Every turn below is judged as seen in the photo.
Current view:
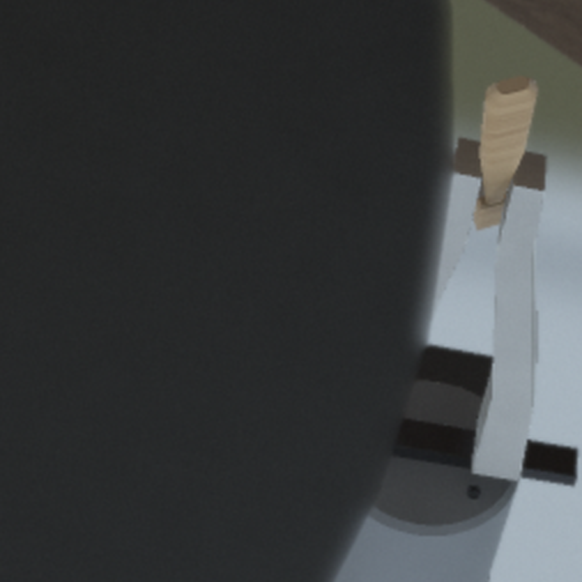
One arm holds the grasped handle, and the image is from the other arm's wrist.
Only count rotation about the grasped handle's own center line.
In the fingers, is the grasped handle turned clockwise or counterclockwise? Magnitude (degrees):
Counterclockwise, 27°

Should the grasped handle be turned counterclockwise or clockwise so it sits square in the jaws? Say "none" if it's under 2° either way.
Clockwise
